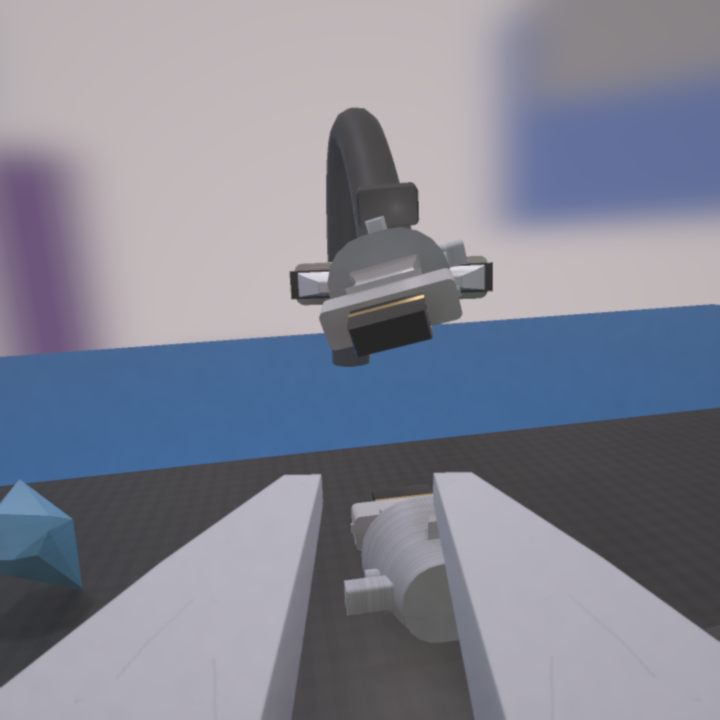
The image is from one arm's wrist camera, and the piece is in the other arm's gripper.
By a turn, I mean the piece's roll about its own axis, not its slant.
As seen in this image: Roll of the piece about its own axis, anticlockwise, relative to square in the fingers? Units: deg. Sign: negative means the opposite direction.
13
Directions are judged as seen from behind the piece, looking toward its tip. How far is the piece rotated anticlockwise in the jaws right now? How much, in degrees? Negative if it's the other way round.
-13
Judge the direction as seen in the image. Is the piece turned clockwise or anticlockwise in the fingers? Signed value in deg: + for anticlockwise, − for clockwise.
13
